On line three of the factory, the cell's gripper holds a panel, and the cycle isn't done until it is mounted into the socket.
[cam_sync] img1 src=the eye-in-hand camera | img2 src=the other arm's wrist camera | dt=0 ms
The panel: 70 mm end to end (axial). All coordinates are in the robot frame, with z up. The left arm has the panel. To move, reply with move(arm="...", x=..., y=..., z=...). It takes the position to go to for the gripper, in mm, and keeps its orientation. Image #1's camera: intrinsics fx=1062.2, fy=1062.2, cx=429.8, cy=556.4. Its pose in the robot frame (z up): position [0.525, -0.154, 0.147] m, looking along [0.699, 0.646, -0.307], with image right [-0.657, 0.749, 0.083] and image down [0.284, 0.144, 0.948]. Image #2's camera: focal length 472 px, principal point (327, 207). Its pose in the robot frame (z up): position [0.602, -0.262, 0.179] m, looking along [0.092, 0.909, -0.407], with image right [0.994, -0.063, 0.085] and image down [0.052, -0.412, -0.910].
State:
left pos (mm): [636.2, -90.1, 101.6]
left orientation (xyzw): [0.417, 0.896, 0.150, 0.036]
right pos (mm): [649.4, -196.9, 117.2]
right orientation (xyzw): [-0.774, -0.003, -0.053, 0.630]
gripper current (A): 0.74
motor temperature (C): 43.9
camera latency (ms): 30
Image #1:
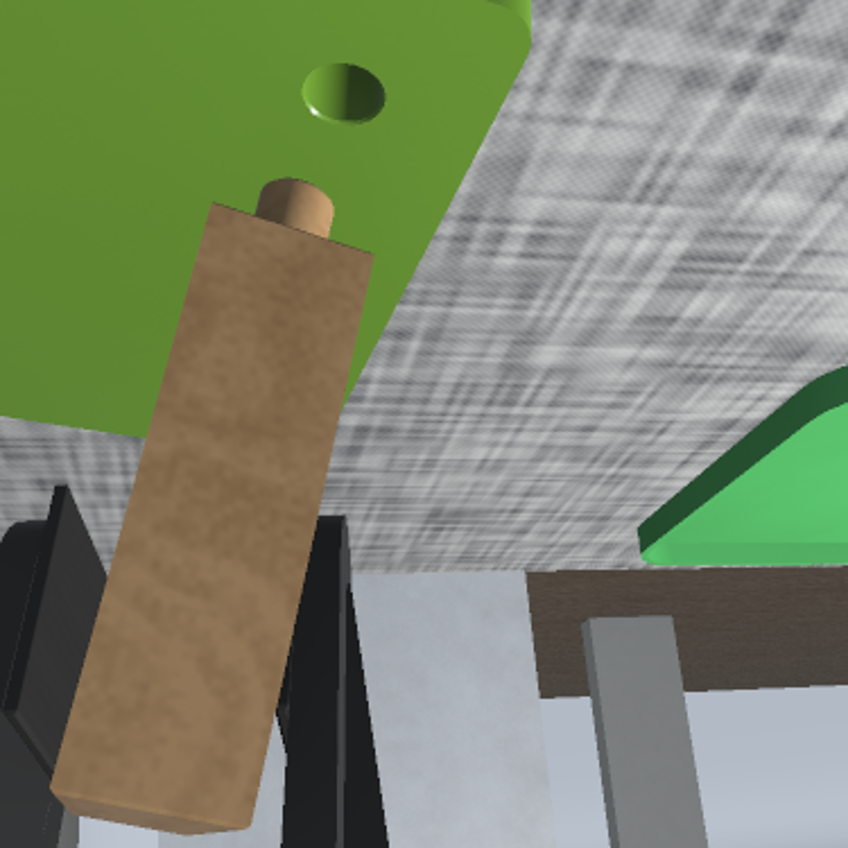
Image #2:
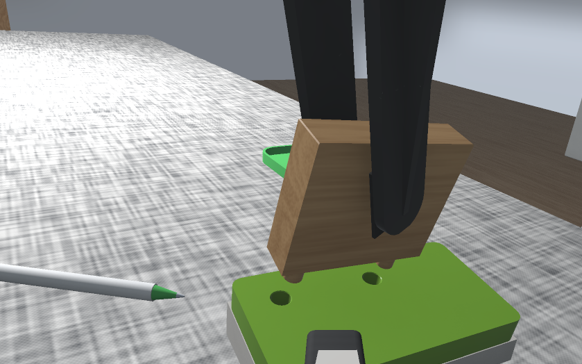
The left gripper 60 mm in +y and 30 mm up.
move(arm="left", x=636.2, y=-30.1, z=131.6)
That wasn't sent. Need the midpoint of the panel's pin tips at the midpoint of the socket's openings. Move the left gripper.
move(arm="left", x=632.2, y=-86.3, z=89.6)
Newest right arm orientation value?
[-0.774, -0.003, -0.053, 0.630]
